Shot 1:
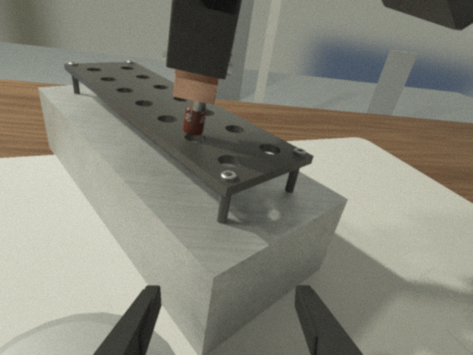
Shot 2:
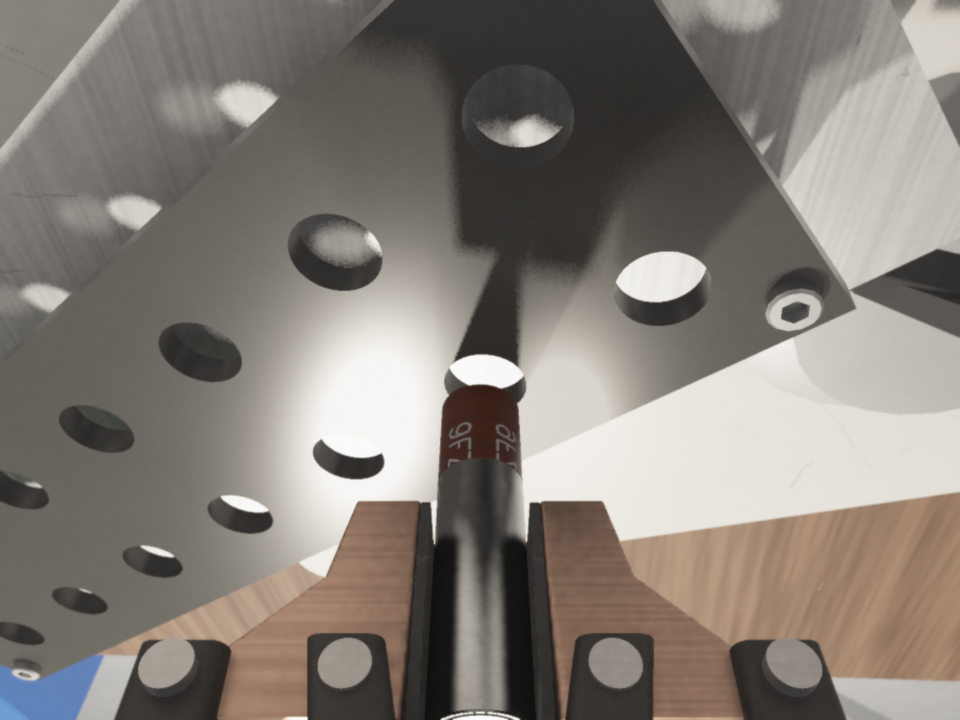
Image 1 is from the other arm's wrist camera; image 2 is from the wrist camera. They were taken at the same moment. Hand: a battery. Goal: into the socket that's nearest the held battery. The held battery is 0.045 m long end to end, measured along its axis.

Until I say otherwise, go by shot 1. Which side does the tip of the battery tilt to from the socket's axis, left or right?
left
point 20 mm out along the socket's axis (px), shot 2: (472, 506)
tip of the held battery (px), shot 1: (192, 131)
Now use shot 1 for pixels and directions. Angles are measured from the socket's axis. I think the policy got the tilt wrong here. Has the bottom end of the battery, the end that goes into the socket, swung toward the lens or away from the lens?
away
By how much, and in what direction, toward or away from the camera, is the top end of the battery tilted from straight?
5° toward the camera
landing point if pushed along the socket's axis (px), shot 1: (192, 136)
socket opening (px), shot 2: (485, 385)
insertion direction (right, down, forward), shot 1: [-0.13, 0.85, 0.52]
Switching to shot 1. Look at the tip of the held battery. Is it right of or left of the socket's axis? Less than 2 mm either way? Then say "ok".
ok
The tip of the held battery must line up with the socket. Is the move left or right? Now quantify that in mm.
right, 1.5 mm
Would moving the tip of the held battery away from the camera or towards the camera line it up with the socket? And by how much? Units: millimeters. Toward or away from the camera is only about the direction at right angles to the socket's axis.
towards, 0.5 mm
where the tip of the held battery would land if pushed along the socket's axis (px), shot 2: (482, 392)
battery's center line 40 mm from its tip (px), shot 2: (480, 697)
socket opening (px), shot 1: (195, 137)
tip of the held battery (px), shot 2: (480, 410)
